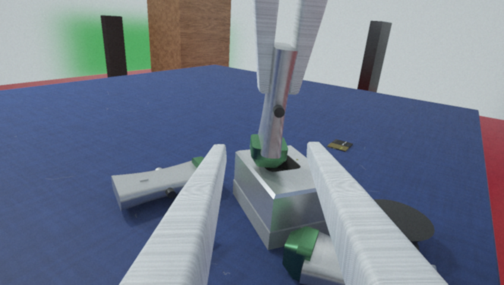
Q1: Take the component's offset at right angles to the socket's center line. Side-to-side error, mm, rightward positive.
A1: -9.4 mm
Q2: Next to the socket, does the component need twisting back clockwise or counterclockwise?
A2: counterclockwise
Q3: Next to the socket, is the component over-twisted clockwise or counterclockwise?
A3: clockwise
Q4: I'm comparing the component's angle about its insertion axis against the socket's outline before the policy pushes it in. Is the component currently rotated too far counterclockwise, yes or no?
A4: No.
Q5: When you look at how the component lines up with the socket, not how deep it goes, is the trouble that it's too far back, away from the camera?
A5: No
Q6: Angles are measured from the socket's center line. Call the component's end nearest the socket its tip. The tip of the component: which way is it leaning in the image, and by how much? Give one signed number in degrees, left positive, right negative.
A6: 3°
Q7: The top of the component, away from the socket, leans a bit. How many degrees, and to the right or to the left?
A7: 3° to the right
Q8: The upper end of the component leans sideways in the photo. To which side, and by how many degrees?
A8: Right, 3°
